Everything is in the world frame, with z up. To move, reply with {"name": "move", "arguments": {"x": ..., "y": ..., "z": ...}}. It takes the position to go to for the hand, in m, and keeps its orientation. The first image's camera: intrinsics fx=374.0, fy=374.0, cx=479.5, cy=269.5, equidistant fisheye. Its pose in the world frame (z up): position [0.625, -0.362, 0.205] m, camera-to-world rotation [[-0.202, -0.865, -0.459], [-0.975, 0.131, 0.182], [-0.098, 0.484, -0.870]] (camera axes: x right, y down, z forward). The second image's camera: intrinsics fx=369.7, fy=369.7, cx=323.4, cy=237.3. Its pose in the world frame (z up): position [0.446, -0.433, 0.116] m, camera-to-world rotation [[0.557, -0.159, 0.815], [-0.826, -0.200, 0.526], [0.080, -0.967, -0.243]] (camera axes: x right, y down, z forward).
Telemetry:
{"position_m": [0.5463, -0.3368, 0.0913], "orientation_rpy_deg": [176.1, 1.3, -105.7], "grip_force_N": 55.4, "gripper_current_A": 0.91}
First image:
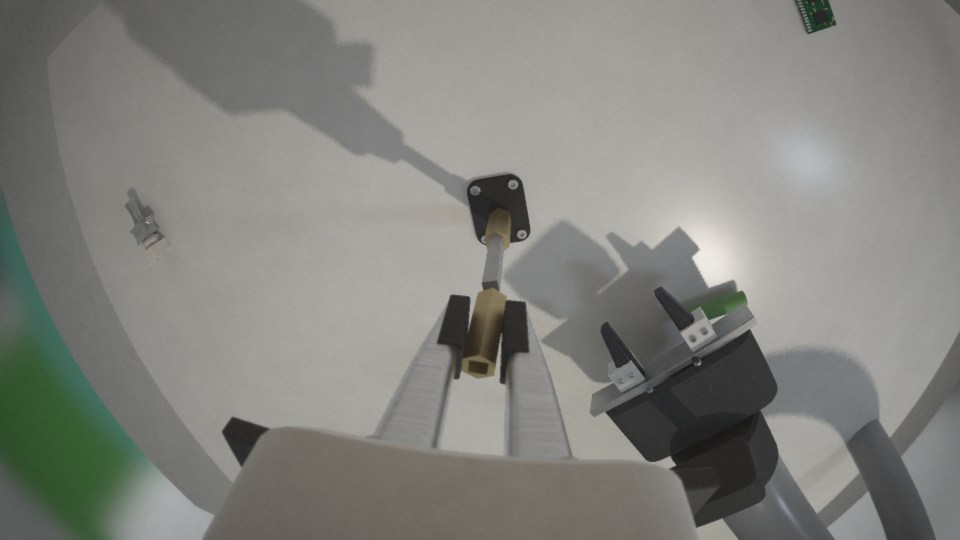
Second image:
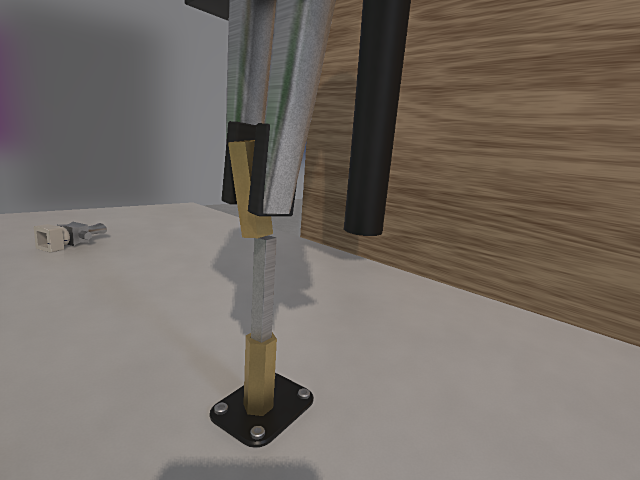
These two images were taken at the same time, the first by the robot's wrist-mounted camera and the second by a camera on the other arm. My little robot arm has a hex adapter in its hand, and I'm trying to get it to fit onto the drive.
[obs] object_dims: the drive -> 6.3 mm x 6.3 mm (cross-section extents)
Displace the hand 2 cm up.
{"name": "move", "arguments": {"x": 0.5463, "y": -0.3368, "z": 0.1113}}
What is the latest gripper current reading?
0.91 A
